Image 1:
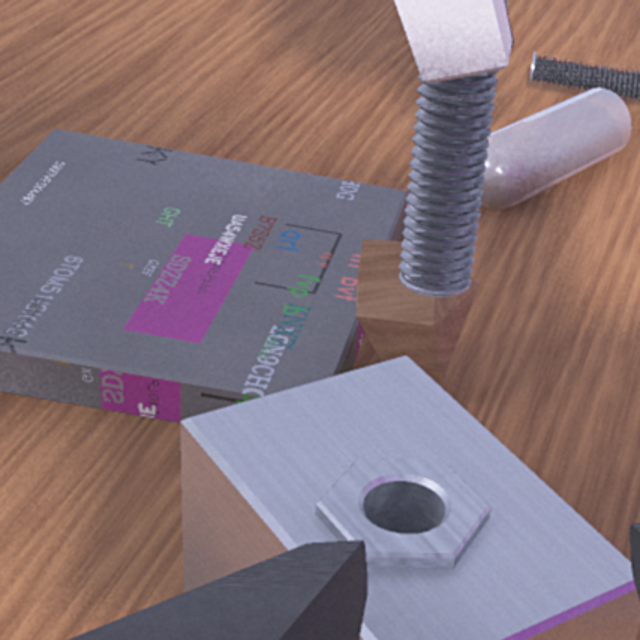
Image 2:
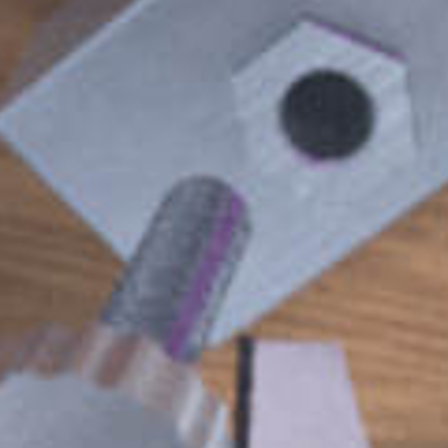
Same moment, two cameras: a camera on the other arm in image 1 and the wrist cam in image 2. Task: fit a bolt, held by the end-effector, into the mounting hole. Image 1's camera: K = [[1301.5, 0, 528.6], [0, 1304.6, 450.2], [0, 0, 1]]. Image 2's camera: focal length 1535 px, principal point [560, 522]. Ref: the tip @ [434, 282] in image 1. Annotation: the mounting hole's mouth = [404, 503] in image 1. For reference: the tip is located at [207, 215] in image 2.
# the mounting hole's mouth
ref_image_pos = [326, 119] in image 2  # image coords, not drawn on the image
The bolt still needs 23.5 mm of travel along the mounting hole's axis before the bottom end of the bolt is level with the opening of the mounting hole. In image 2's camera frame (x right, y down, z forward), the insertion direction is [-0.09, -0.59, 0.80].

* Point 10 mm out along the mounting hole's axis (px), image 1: [413, 432]
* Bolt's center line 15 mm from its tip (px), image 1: [450, 149]
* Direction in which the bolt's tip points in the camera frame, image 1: [-0.15, 0.84, 0.52]
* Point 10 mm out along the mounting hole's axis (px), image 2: [322, 159]
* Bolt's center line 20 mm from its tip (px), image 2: [155, 327]
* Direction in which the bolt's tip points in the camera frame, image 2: [0.01, -0.59, 0.81]
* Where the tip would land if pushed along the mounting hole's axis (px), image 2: [230, 113]
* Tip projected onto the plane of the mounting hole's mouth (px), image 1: [414, 453]

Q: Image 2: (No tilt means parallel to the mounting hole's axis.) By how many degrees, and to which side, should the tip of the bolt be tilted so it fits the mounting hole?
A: 6° to the left

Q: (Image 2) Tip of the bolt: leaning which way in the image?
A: Right
